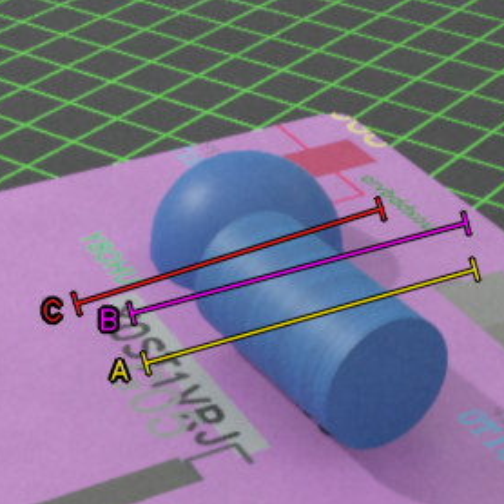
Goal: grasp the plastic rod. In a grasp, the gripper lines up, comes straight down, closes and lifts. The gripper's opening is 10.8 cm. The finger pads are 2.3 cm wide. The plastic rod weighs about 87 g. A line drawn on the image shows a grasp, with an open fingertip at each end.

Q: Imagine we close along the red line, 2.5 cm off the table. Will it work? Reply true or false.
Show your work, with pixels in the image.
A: Open fingertips: [76, 303] and [380, 208]
Way in: clear.
The fingers overlap it by 1.6 cm from their tips.
Width at the pads: 4.0 cm
Once gripped, the pads press on it about 15° from head-on.
Weight: about 87 g
Center of mass: [316, 325], 3.5 cm horizontally from the middle of where it's gripped
The pads can hold that.
Answer: true
